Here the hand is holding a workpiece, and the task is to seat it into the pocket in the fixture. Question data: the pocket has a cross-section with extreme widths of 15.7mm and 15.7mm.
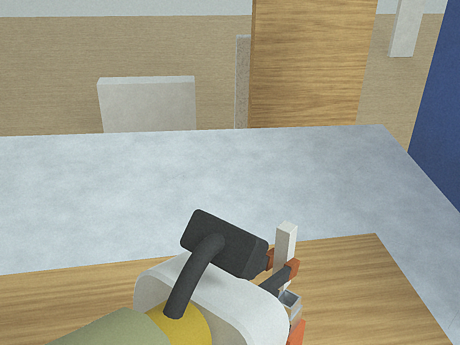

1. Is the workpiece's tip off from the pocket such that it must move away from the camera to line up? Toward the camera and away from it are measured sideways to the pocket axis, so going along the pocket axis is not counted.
No
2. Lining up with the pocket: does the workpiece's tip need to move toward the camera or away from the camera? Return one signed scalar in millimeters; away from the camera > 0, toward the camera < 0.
-8.3
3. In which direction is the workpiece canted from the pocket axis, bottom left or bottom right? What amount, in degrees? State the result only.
0 deg
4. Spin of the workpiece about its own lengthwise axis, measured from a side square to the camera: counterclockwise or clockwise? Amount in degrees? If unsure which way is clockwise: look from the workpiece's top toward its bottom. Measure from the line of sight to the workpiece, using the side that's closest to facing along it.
Clockwise, 26 deg
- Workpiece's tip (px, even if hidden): (280, 284)
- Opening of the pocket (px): (287, 298)
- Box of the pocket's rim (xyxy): [277, 290, 298, 306]
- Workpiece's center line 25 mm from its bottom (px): (282, 266)
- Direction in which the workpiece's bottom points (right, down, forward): [-0.02, 0.84, 0.54]
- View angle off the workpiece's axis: 44 deg
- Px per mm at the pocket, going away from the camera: 0.7
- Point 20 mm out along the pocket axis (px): (289, 284)
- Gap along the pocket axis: 10.1 mm
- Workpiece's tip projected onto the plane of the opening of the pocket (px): (280, 291)
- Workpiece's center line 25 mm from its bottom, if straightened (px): (282, 266)
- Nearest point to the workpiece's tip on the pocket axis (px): (288, 291)
